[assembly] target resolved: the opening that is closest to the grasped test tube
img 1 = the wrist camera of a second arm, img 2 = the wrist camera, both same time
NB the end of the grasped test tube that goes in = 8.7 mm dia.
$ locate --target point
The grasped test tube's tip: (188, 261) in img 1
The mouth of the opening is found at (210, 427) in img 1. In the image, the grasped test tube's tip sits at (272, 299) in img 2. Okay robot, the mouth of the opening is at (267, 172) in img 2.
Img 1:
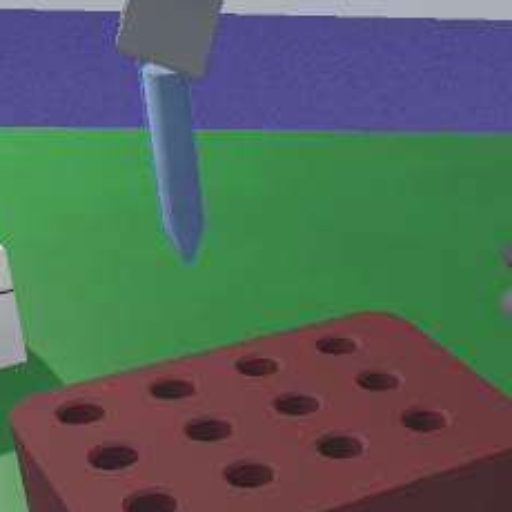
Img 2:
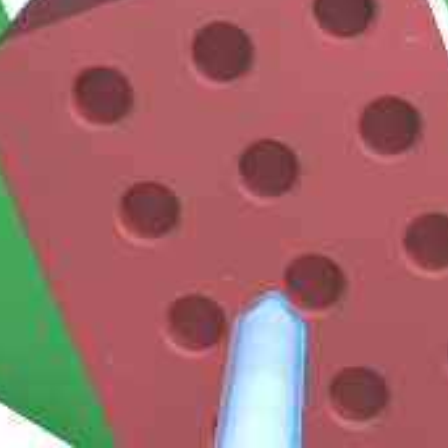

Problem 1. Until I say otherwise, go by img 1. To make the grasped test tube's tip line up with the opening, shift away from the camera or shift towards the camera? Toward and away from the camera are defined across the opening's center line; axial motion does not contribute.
Towards

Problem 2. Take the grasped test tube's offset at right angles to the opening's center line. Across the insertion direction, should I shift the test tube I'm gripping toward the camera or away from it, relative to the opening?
I should shift it toward the camera.
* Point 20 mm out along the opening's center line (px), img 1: (200, 344)

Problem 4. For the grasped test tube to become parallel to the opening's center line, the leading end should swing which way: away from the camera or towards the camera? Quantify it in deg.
3° towards

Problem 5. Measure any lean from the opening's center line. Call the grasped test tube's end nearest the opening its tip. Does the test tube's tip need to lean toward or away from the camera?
It needs to lean toward the camera.
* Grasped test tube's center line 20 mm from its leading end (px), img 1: (175, 165)
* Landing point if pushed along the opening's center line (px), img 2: (275, 169)

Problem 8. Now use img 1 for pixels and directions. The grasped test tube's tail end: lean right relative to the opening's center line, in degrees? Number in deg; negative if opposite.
-1
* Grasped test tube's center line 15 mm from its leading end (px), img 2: (265, 369)
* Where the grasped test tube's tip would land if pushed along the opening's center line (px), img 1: (207, 424)
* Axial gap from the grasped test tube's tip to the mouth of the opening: 37.8 mm
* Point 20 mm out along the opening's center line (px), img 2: (265, 234)

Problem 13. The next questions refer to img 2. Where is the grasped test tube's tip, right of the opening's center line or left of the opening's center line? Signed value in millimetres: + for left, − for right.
-1.2

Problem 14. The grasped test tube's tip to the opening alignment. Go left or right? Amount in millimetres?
1.2 mm left

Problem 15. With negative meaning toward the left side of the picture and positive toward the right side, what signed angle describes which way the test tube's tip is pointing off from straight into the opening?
+3°

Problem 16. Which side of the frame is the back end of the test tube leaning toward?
Left

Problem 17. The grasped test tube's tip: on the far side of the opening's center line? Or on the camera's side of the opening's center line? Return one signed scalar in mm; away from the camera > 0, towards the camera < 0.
-0.5

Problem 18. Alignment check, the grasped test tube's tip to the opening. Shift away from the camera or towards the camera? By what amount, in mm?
0.5 mm away
